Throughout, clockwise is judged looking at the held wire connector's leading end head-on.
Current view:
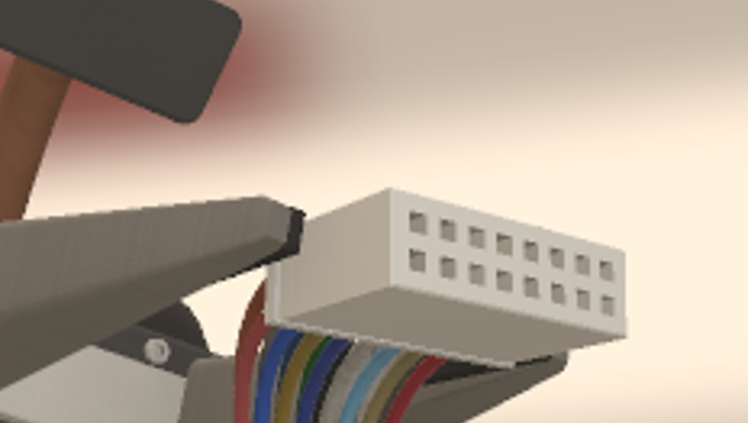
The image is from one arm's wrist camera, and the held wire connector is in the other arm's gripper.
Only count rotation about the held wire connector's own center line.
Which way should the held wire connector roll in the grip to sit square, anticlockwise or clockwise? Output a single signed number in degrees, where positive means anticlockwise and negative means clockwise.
-9
